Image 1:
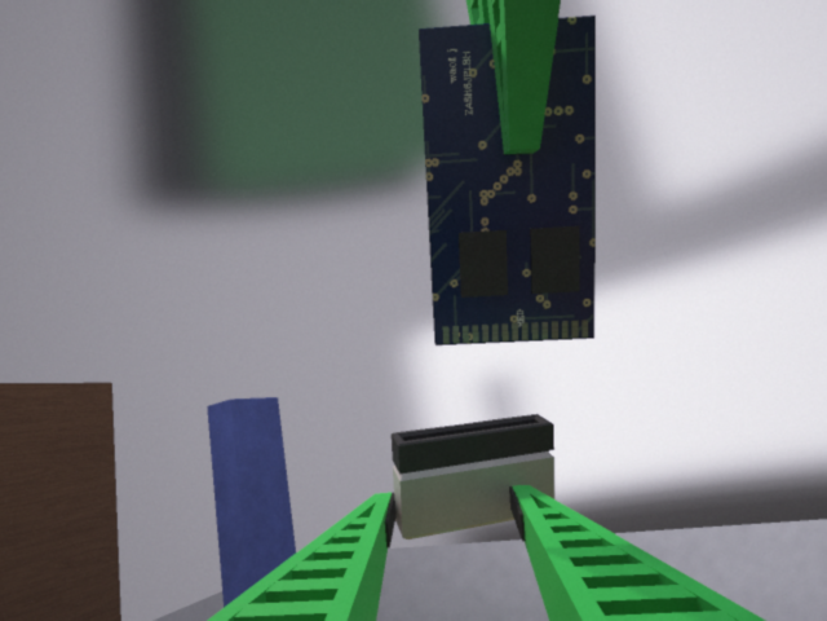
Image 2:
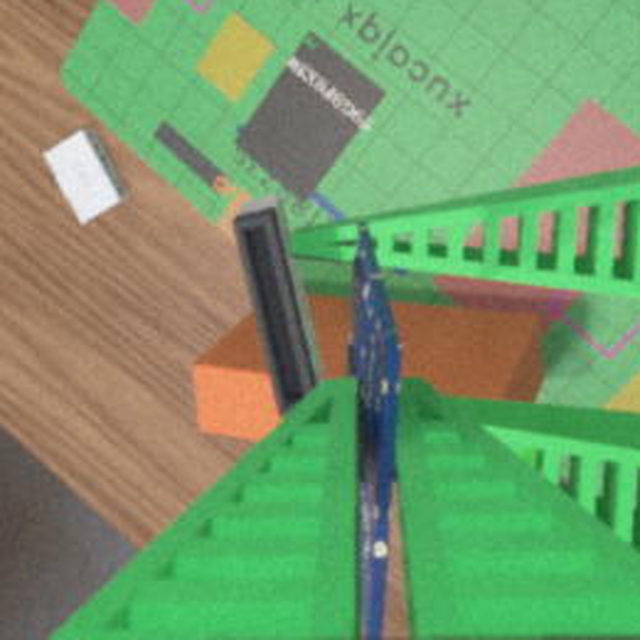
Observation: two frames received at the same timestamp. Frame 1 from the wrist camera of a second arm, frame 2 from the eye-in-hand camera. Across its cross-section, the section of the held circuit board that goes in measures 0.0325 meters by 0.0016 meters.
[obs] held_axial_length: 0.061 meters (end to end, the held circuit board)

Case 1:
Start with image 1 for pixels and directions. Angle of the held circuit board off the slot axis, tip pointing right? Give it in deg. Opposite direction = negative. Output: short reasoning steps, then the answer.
Tip at (513, 341)
30 mm back along its center line: (509, 192)
If it were straight, that would be at (510, 192)
The difference has a component of 0.8 px left
At about 5.17 px/mm, that's 0.8 / 5.17 = 0.2 mm
Its rear end leans asin(0.2 / 30) = 0° that way
=> 0
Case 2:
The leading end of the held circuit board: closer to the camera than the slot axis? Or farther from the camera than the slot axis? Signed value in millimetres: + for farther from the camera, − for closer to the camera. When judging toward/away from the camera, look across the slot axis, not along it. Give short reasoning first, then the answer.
Image 1: tip at (513, 341), slot at (473, 427)
Image 2: tip at (356, 318), slot at (275, 316)
Let g be the gap along the axis, d the offset away from image 1's camera, and s the offset to the right in image 1
s ≈ 9.4 mm
In image 1 it looks 17.1 mm out along the axis: 0.94 g + 0.34 d - 0.01 s = 17.1
In image 2 it looks 13.0 mm across the axis (right is positive): -0.99 d - 0.11 s = 13.0
Solving: g = 23.4 mm, d = -14.2 mm
=> -14.2
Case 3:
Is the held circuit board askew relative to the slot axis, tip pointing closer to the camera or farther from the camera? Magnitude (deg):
Farther, 3°
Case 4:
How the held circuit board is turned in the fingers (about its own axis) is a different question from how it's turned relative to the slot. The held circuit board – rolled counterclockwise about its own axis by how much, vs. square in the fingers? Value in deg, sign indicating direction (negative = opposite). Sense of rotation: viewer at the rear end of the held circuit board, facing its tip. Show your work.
Across its tip, its midline runs from (434, 345) to (593, 338)
Square in the fingers, that would run from (435, 347) to (590, 336)
So it's rolled about 7° clockwise
=> -7
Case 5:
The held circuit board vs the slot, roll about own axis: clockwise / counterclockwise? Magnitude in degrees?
Clockwise, 17°
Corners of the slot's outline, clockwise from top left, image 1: (401, 434), (534, 416), (542, 421), (405, 439)
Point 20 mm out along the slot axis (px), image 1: (470, 345)
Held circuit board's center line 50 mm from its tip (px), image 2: (376, 455)
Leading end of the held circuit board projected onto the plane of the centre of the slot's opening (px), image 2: (355, 281)
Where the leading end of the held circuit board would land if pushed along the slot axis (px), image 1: (515, 451)
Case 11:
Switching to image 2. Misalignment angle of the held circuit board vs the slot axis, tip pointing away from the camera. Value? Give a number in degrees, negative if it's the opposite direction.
0
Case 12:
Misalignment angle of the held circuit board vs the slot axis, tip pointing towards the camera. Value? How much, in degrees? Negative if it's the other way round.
0
